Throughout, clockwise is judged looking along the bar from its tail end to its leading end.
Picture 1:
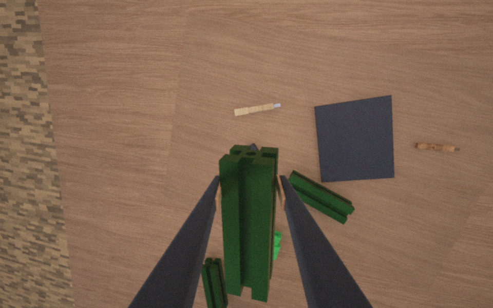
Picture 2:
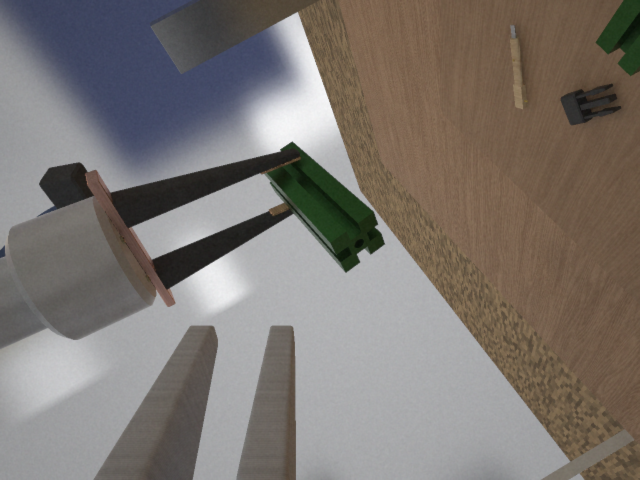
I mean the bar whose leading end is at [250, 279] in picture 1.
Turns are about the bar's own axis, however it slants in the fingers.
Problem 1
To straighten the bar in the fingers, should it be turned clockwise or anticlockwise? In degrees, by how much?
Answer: 13° anticlockwise
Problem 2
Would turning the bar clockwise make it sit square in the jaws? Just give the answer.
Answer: No
